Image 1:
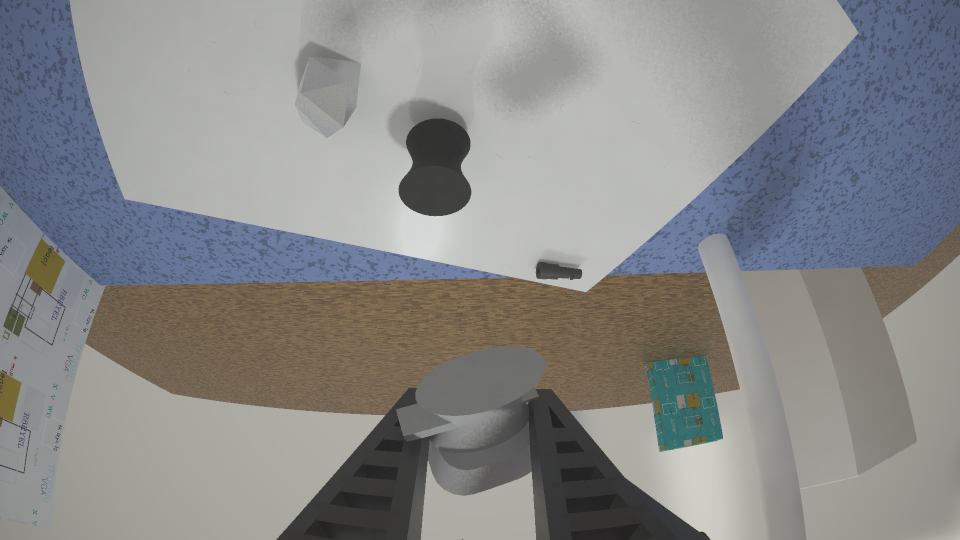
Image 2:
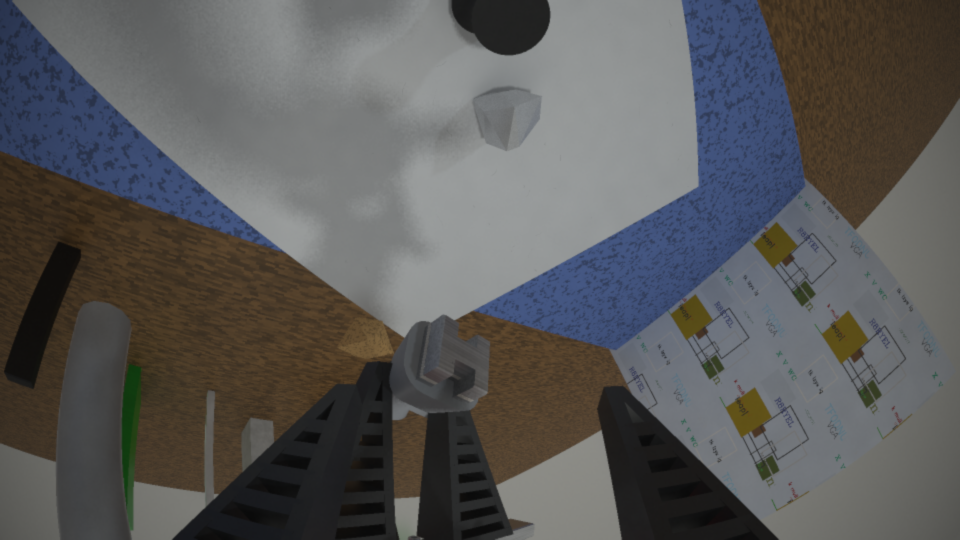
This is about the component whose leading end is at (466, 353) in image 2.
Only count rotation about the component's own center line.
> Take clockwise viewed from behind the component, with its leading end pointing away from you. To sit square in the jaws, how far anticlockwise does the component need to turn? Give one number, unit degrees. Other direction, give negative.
-20
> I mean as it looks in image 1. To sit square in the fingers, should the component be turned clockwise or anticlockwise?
Clockwise
